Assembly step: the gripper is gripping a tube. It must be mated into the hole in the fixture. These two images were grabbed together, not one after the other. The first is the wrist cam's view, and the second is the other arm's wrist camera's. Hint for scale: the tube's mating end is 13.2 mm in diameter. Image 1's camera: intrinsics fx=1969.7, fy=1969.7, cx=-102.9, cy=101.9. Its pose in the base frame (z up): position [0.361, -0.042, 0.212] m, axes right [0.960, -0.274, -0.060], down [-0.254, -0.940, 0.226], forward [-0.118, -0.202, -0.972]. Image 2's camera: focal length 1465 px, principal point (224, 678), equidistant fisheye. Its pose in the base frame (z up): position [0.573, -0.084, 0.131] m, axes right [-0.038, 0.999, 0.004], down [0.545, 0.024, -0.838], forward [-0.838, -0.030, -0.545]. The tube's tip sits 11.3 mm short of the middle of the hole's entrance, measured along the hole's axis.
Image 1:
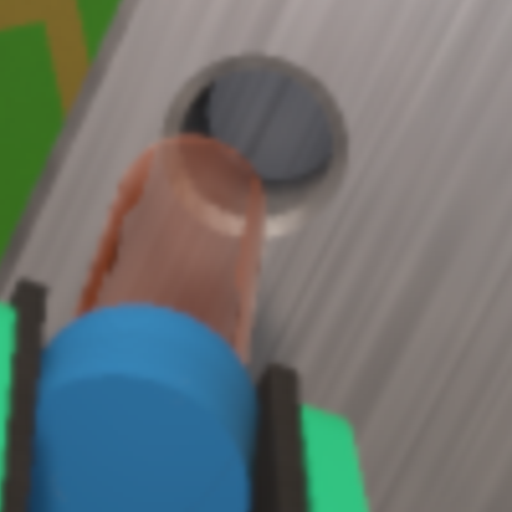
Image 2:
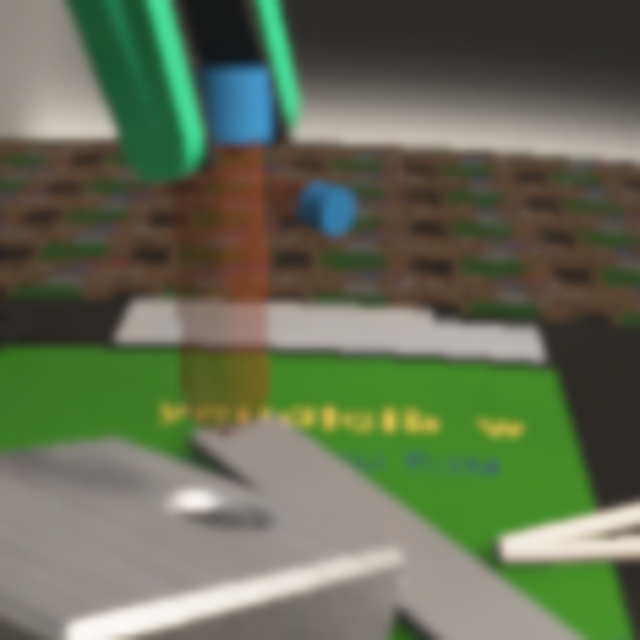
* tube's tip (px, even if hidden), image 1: (196, 186)
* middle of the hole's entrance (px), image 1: (253, 146)
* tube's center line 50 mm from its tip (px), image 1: (132, 446)
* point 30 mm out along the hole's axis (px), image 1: (215, 202)
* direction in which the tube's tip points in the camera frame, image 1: [0.22, -0.31, 0.93]
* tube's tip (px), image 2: (225, 433)
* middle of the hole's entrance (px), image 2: (219, 511)
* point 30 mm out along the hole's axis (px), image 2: (251, 320)
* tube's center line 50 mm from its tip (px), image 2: (216, 106)
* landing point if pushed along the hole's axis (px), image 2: (214, 502)
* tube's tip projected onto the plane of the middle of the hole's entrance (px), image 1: (211, 166)

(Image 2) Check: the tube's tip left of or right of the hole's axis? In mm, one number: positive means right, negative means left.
-1.0

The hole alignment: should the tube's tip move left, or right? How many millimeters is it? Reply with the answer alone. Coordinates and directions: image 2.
right, 1.0 mm

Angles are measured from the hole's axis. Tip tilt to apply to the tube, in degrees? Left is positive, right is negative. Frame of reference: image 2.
+11°

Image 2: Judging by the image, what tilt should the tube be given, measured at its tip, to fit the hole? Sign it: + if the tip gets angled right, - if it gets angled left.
-11°

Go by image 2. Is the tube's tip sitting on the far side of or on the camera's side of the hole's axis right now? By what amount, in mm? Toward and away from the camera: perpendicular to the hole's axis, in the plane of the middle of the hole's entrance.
far side, 4.2 mm

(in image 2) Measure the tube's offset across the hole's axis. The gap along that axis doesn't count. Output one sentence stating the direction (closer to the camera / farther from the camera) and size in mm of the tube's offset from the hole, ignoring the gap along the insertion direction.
The tube is 4.2 mm farther from the camera.
